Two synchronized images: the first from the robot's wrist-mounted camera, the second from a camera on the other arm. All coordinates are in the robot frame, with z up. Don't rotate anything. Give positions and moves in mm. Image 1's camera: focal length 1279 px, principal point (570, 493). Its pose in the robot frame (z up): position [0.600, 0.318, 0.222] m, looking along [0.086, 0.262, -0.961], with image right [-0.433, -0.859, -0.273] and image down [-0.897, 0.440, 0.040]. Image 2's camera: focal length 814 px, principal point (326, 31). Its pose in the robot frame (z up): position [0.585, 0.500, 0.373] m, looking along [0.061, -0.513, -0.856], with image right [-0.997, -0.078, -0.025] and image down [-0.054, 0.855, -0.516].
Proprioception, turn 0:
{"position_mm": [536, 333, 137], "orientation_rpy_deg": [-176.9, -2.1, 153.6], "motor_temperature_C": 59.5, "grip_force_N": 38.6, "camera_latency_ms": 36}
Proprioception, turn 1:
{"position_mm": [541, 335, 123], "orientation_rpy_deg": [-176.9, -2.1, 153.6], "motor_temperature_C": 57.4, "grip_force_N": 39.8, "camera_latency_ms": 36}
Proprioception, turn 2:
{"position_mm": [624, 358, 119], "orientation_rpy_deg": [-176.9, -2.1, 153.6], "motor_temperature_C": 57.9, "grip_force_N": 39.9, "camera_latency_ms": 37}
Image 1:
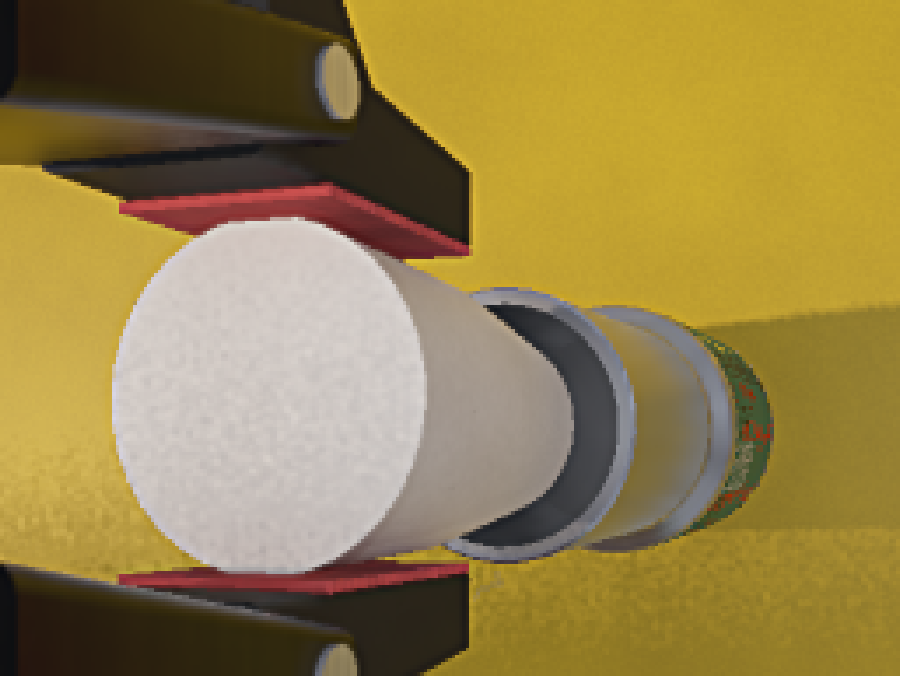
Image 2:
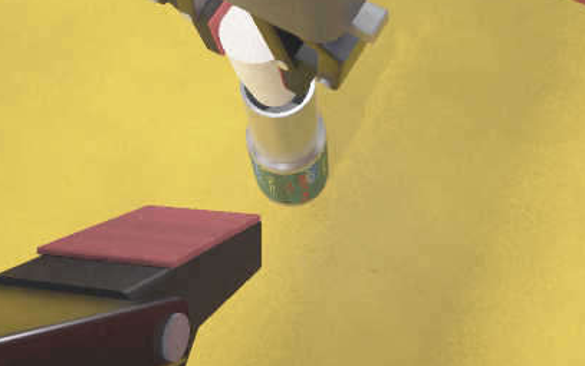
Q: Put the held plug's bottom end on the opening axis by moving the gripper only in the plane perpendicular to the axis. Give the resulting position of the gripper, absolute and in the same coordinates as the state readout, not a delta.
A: [623, 357, 119]
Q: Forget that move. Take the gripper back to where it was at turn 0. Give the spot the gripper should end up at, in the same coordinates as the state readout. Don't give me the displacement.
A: [536, 333, 137]
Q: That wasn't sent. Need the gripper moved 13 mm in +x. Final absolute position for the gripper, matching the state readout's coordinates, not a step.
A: [637, 358, 119]
